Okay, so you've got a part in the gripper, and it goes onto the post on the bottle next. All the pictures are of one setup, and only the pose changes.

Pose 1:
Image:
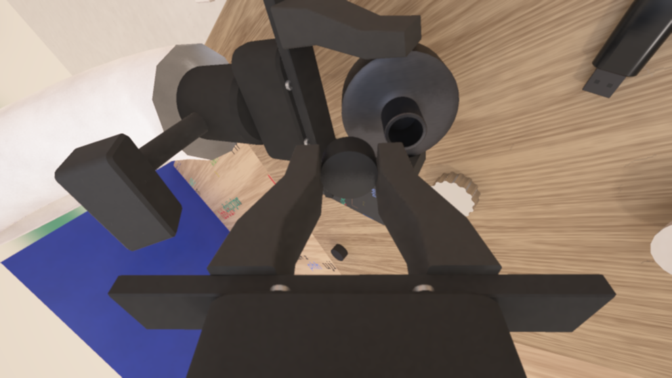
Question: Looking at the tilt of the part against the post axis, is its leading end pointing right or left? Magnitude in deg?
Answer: Left, 1°

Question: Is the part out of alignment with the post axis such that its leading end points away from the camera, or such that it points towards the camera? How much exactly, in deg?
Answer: Away, 3°

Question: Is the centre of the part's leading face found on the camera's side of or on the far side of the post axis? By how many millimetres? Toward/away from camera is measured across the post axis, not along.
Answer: Far side, 3.9 mm

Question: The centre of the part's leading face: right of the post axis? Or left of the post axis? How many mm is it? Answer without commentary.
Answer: Left, 25.0 mm

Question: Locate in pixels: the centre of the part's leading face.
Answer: [348, 160]

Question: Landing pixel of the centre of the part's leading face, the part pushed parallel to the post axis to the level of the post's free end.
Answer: [348, 150]

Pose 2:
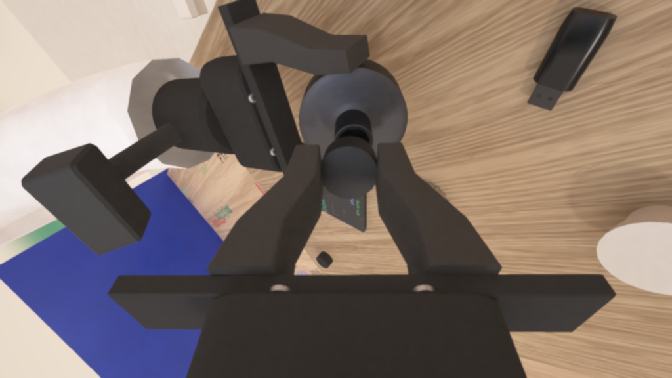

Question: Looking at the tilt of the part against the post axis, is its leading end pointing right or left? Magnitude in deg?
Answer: Right, 3°

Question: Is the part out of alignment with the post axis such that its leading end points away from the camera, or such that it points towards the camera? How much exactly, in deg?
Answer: Away, 10°

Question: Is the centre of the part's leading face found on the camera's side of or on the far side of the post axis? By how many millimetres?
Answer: Far side, 2.2 mm

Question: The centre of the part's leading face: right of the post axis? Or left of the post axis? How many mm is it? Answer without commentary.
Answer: Left, 1.9 mm

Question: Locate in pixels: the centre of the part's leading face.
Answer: [349, 161]

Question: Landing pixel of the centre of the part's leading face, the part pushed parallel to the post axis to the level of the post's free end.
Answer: [349, 147]

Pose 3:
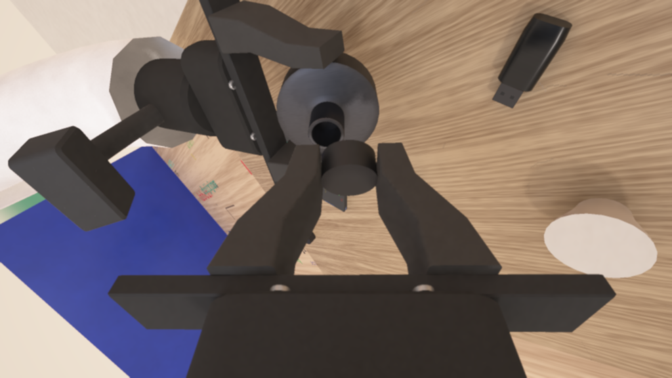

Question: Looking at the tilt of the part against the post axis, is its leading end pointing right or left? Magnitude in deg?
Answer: Left, 2°

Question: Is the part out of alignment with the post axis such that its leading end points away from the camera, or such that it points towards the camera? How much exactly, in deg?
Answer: Towards, 15°

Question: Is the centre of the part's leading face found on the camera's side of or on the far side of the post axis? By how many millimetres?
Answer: Camera's side, 3.7 mm

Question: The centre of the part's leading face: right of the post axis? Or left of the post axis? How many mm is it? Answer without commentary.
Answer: Right, 10.2 mm

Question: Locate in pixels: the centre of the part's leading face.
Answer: [348, 157]

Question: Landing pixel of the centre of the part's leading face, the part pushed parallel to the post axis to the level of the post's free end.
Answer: [347, 128]

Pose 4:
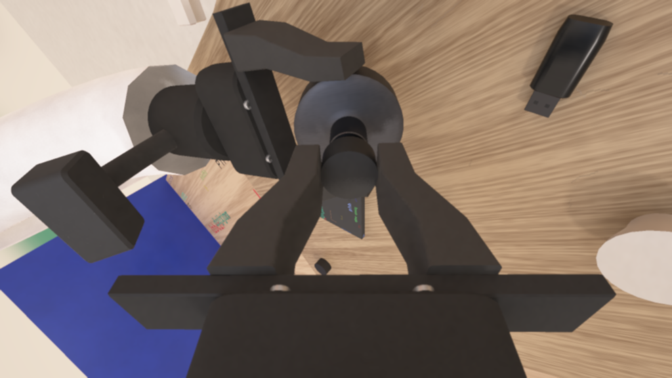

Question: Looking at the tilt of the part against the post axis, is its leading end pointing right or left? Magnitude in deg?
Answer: 0°

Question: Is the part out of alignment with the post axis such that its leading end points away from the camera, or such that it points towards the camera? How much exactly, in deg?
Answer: 0°

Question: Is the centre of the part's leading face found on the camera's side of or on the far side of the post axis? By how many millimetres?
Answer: 0.0 mm

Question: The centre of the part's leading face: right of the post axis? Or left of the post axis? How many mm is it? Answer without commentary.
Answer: 0.0 mm

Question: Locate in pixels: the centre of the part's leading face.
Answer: [348, 160]

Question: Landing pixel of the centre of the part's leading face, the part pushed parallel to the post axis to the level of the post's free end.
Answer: [348, 150]

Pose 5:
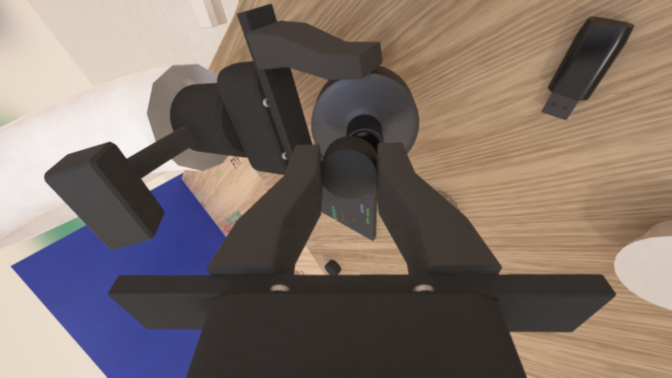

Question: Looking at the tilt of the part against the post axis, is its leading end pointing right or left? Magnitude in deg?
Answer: Right, 4°

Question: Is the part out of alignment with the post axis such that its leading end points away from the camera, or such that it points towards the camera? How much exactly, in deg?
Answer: Away, 1°

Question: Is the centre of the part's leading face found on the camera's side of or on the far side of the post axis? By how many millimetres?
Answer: 0.0 mm

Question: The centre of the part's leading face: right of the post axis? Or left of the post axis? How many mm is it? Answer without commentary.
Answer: Left, 5.8 mm

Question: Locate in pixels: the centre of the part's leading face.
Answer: [350, 160]

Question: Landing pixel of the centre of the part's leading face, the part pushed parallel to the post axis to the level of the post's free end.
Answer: [351, 147]
